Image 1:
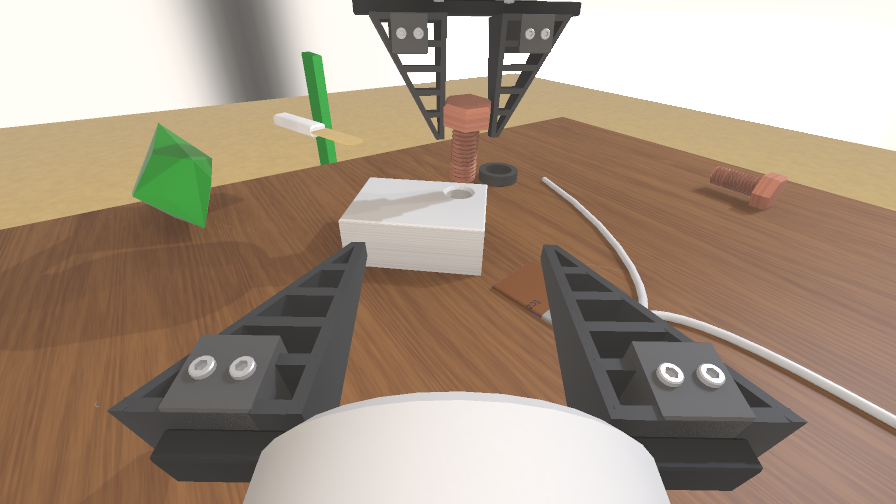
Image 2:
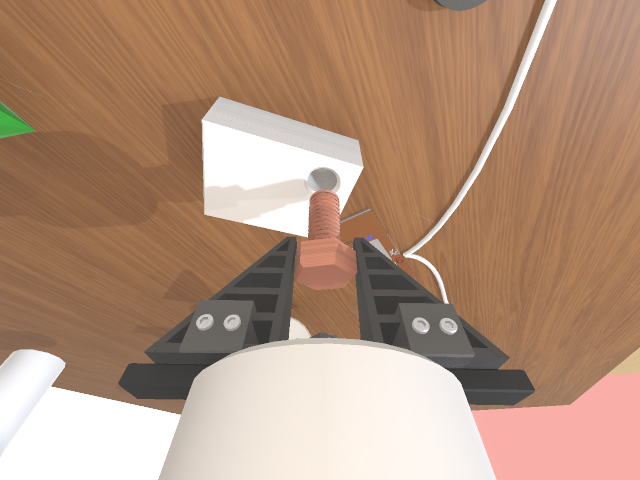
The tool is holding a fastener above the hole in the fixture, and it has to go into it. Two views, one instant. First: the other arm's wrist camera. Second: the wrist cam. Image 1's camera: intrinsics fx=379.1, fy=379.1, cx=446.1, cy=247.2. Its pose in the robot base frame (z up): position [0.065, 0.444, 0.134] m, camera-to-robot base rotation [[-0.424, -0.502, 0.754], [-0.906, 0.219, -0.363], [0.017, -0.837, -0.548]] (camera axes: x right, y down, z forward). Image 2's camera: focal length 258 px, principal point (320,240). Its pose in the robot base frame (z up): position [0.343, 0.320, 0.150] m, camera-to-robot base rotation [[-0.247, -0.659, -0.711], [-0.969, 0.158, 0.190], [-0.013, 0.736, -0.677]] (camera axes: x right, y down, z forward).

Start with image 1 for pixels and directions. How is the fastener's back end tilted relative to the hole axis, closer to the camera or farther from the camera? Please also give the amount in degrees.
closer, 6.9°

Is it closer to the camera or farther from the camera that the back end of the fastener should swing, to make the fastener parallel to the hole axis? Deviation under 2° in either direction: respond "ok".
farther

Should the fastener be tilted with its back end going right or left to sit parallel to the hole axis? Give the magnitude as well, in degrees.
left, 1.7°

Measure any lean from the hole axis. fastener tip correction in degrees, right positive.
1.7
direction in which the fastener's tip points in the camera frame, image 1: [-0.04, 0.76, 0.64]
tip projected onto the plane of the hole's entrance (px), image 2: (324,187)
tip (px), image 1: (462,176)
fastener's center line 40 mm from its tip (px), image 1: (467,112)
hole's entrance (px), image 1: (458,192)
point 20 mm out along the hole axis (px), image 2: (322,206)
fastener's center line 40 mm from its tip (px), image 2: (324,265)

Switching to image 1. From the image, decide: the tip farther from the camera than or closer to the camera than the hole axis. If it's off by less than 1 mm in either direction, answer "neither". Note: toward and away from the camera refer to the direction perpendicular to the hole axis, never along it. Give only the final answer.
closer
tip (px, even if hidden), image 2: (324,199)

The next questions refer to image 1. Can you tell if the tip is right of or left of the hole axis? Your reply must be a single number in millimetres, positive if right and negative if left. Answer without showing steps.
1.8

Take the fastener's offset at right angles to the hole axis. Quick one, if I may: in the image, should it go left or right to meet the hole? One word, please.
left
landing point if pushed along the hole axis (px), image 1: (461,193)
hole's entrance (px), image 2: (322,183)

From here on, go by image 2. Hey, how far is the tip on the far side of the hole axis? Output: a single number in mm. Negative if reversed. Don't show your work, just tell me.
2.6
